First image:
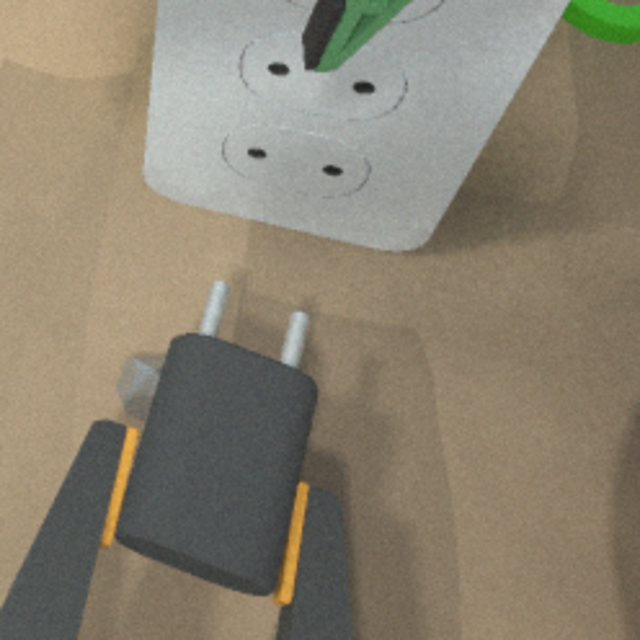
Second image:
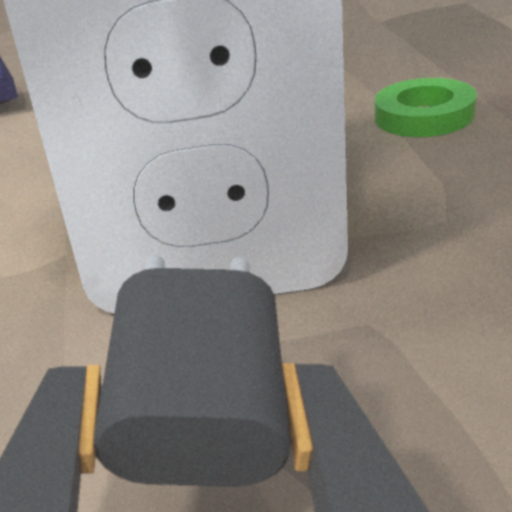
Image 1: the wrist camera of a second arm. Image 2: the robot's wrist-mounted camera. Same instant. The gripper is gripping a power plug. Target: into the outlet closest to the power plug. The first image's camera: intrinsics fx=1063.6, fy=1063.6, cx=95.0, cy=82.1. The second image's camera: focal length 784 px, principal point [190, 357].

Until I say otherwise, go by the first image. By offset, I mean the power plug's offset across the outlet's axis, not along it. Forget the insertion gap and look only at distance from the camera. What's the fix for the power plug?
Move it away from the camera.
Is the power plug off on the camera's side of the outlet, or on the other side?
the camera's side
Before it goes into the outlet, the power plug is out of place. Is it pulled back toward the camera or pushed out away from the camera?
Pulled back
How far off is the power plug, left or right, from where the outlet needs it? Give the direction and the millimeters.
1.7 mm left
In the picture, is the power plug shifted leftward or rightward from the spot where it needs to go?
It's shifted leftward.
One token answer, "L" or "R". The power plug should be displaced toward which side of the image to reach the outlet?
R
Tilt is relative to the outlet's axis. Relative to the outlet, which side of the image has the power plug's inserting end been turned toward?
Right
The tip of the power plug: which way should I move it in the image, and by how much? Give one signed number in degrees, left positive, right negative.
4°
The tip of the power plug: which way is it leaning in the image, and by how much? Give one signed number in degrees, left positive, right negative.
-4°
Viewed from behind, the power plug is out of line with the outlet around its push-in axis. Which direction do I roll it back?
Counterclockwise
